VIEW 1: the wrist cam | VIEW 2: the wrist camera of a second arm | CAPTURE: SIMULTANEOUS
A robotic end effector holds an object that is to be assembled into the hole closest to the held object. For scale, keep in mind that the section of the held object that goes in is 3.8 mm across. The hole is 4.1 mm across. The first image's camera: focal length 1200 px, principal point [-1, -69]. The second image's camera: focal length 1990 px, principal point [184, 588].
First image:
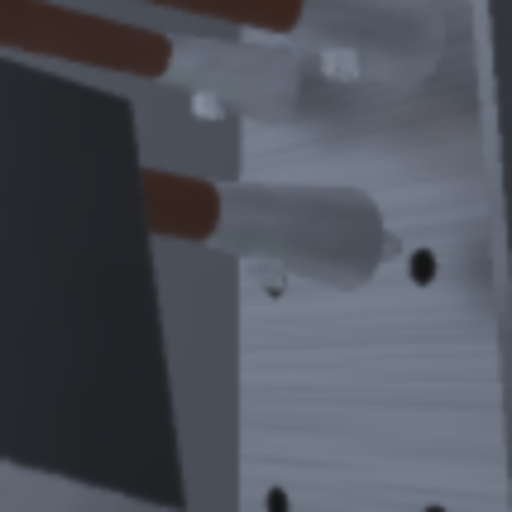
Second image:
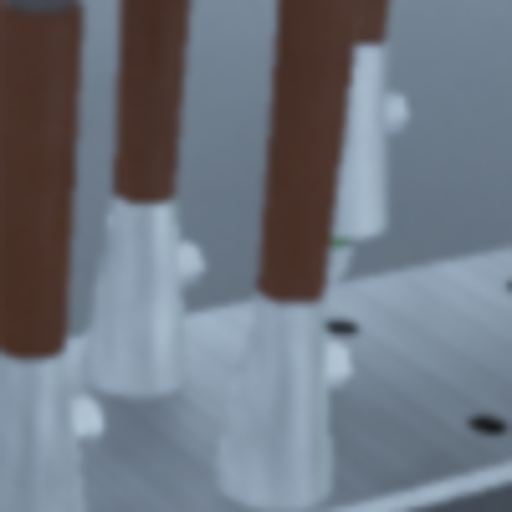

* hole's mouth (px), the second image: [340, 327]
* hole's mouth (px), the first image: [422, 266]
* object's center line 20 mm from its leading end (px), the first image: [258, 221]
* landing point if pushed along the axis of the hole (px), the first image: [430, 254]
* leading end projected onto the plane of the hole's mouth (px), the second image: [324, 324]
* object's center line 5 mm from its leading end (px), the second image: [333, 240]
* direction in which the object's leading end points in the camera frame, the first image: [0.88, 0.25, 0.41]
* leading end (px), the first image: [397, 248]
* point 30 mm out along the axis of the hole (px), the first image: [213, 229]
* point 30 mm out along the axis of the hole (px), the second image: [371, 65]
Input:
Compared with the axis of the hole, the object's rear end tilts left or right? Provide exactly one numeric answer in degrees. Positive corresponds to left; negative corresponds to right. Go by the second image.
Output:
0
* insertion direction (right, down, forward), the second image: [-0.06, 0.84, 0.53]
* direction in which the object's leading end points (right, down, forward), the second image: [-0.06, 0.84, 0.53]
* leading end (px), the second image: [329, 282]
